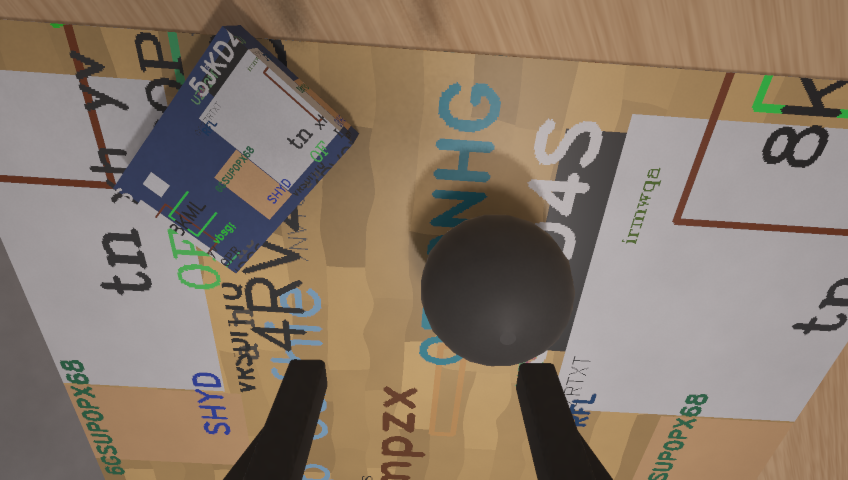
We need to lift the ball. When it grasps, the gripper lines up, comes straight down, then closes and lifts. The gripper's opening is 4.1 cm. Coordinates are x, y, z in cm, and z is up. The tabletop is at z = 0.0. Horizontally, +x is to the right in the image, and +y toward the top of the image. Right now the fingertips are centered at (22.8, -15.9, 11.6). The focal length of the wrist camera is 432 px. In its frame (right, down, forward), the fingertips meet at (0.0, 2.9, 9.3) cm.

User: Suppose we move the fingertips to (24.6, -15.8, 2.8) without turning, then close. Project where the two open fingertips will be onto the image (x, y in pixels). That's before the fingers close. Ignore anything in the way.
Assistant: (418, 208) and (522, 209)

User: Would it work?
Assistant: No.

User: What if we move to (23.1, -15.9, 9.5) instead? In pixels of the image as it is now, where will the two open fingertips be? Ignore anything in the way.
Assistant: (357, 314) and (516, 316)

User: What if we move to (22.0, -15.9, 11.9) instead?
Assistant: (286, 383) and (482, 386)

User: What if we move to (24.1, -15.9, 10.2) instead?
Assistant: (393, 333) and (562, 335)

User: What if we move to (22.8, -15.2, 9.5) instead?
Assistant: (340, 289) and (504, 292)
